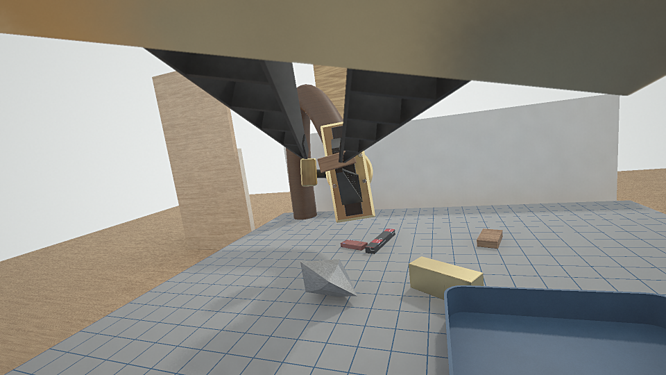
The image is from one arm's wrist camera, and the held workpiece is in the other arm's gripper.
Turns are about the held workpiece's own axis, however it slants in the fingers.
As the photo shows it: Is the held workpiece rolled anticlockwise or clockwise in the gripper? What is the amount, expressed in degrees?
6° anticlockwise
